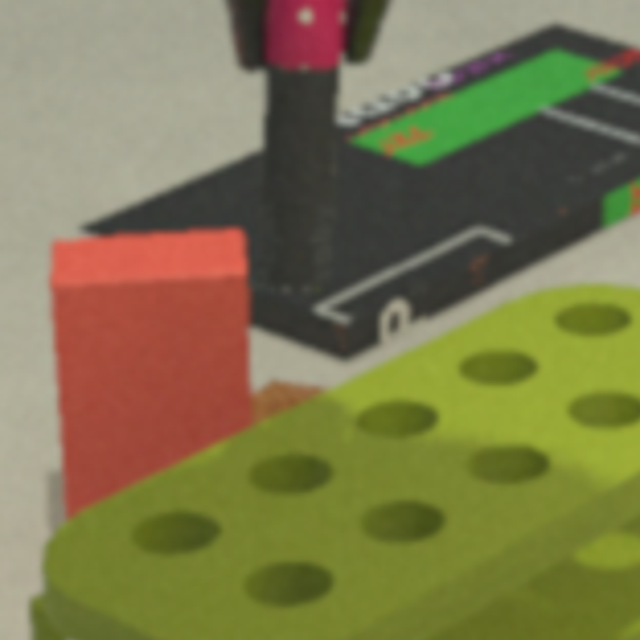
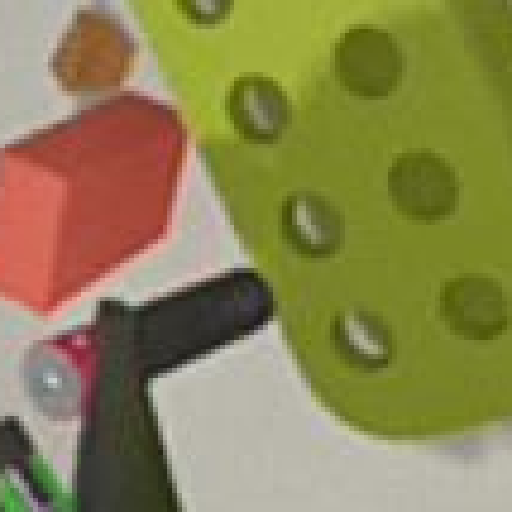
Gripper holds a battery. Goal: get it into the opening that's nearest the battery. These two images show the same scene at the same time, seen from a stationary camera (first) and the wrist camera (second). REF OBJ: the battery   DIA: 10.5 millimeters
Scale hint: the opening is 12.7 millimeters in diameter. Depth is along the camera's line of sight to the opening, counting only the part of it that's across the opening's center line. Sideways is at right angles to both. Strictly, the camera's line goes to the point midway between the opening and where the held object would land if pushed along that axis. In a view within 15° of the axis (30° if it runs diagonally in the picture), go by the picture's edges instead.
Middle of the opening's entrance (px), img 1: (290, 474)
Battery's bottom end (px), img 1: (293, 281)
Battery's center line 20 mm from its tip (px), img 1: (299, 148)
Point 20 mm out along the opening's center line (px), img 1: (286, 354)
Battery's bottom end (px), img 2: (247, 299)
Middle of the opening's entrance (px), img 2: (311, 226)
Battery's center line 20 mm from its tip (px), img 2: (167, 333)
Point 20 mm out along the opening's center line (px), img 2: (262, 266)
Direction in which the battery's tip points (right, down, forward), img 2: [0.56, -0.18, 0.81]
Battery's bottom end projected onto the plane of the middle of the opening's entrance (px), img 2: (331, 228)
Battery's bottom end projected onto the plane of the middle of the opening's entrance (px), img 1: (300, 485)
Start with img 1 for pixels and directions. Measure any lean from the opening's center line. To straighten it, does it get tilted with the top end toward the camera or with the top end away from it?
Top toward
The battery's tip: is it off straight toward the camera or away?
Toward, by 9°.
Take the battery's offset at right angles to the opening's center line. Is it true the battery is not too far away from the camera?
Yes
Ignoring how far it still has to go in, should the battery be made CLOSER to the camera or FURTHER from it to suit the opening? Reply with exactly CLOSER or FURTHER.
FURTHER
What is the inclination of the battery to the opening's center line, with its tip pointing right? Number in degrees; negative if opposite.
-5
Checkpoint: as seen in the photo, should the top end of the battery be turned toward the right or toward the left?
left
